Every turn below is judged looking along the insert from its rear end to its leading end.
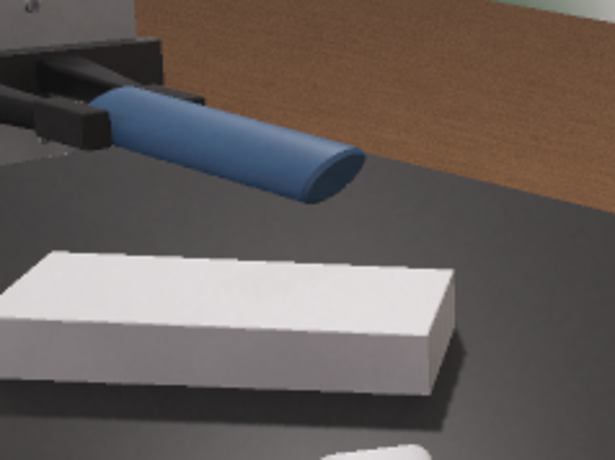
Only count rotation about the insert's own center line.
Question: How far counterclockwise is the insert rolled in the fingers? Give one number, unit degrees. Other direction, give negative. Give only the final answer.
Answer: -20
